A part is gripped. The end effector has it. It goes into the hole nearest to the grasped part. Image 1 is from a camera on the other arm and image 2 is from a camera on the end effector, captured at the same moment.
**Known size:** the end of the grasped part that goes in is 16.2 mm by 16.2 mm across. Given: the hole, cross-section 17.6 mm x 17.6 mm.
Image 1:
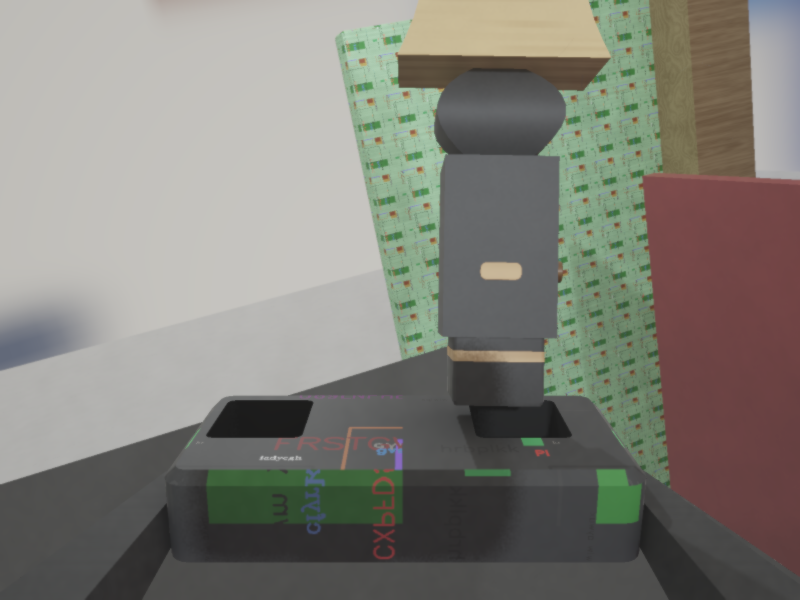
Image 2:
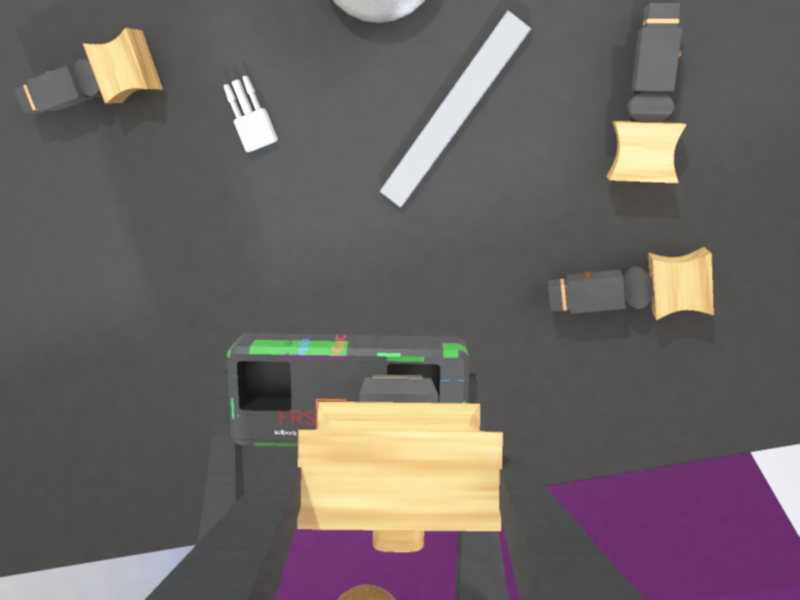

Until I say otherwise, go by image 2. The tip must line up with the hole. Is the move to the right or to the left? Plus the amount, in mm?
5.2 mm right
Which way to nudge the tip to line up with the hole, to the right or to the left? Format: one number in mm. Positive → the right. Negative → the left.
5.2
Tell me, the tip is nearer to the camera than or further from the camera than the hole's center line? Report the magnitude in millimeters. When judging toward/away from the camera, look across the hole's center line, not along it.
1.9 mm further
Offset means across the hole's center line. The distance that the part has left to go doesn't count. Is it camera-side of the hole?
No.
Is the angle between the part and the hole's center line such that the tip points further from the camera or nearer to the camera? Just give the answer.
Further
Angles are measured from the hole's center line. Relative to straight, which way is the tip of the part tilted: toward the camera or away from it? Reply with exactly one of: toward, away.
away
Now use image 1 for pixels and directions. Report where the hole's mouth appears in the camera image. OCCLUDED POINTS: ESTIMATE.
[517, 417]
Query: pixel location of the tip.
[492, 399]
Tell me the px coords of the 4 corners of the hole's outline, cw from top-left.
[467, 400], [553, 400], [573, 437], [476, 437]
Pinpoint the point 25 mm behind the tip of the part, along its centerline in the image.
[494, 267]
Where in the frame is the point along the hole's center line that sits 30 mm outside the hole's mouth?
[523, 265]
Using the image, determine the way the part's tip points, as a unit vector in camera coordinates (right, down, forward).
[-0.01, 1.00, 0.00]
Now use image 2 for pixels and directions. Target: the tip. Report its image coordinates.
[397, 399]
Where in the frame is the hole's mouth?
[413, 388]
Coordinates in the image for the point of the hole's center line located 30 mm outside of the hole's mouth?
[414, 429]
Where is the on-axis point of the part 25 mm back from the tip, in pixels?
[397, 413]
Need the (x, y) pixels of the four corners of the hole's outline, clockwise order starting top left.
[386, 363], [440, 364], [439, 413], [386, 413]
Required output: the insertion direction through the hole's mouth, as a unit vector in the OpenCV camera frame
[0.00, -0.26, 0.97]
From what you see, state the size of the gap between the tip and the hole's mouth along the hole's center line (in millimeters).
4.5
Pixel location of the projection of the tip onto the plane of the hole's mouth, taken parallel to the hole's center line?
[397, 394]
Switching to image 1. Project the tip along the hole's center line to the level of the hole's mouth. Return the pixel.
[491, 422]
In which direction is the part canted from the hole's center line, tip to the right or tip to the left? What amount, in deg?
1° right
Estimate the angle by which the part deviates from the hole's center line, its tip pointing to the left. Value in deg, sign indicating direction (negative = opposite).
-1
